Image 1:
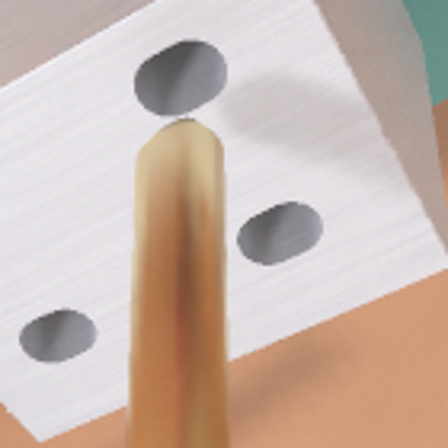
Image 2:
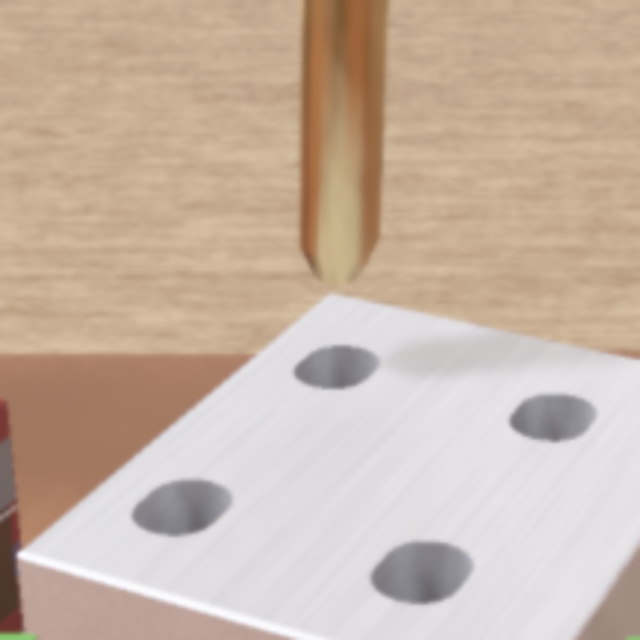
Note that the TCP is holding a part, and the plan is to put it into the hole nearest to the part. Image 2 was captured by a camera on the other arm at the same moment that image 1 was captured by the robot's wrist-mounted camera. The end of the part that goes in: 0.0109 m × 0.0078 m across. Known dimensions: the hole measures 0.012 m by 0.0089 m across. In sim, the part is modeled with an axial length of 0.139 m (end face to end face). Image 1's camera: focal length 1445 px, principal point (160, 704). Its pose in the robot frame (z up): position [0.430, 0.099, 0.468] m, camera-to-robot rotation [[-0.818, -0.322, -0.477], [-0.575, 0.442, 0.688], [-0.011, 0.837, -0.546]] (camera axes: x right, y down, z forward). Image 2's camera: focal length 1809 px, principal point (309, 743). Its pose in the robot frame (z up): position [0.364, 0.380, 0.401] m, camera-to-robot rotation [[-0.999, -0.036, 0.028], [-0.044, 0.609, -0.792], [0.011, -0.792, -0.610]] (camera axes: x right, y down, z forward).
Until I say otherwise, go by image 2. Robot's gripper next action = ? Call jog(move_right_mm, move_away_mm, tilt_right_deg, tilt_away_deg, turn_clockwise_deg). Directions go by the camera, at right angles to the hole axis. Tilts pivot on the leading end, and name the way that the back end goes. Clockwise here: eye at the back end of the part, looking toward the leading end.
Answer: jog(0.0, 0.1, 0, 0, 0)
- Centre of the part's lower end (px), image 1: (179, 138)
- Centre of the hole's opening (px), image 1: (180, 79)
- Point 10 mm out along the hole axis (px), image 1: (180, 130)
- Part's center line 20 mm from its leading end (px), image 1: (179, 251)
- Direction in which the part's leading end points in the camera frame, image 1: [0.01, -0.84, 0.55]
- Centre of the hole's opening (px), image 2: (337, 366)
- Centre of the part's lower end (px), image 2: (338, 273)
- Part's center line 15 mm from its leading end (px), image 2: (341, 141)
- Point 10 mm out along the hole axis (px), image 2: (339, 285)
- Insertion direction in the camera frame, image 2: [-0.01, 0.79, 0.61]
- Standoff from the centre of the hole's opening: 11.5 mm
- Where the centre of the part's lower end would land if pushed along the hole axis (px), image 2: (336, 367)
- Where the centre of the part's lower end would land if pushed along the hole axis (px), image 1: (179, 79)
